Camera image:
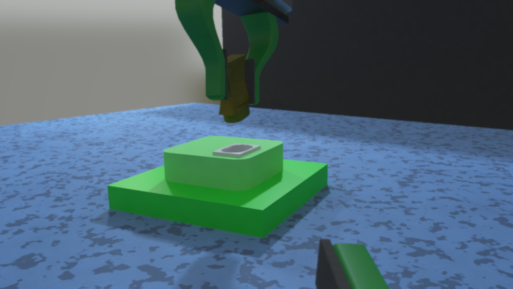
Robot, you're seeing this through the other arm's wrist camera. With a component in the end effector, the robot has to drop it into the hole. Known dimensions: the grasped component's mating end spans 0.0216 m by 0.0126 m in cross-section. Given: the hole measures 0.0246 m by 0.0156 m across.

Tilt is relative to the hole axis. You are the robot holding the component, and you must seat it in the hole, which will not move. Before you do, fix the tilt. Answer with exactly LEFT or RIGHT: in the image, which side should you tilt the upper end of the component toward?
RIGHT

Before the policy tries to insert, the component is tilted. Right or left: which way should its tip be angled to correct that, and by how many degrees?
Left, 6 degrees

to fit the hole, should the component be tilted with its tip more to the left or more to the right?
left

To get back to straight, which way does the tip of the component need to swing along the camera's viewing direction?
Toward the camera

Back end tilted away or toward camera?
toward
